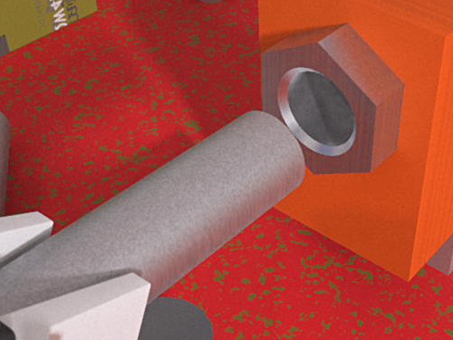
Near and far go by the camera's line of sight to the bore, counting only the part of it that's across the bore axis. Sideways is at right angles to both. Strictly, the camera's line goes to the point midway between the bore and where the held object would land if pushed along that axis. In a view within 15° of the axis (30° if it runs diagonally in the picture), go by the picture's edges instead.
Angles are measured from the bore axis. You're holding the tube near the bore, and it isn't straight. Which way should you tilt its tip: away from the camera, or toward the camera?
toward
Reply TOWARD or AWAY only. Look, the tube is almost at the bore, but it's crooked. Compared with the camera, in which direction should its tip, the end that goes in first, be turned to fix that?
TOWARD
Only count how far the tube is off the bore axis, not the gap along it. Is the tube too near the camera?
Yes
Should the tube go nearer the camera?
No
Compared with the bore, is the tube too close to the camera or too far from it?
Too close
